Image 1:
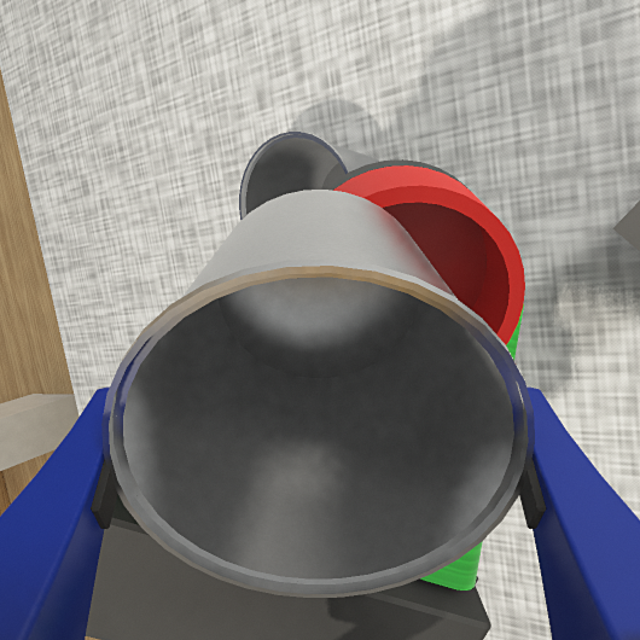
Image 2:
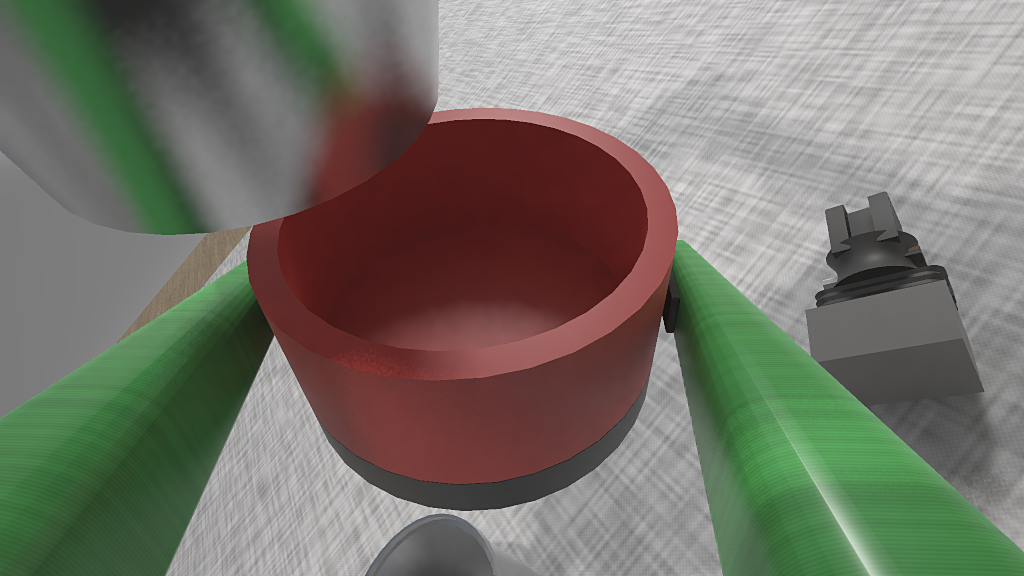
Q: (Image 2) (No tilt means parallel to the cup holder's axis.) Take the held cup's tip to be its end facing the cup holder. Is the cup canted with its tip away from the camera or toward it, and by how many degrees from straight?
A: Tip away from the camera, 5°
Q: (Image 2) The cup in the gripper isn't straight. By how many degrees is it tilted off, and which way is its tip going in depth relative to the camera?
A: 5°, tip away from the camera
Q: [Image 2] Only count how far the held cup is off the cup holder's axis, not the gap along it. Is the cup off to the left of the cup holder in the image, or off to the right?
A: It's off to the left.
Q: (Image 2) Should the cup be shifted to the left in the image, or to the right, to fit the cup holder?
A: It should be shifted to the right.
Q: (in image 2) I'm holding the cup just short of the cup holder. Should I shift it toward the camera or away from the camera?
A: I should shift it toward the camera.
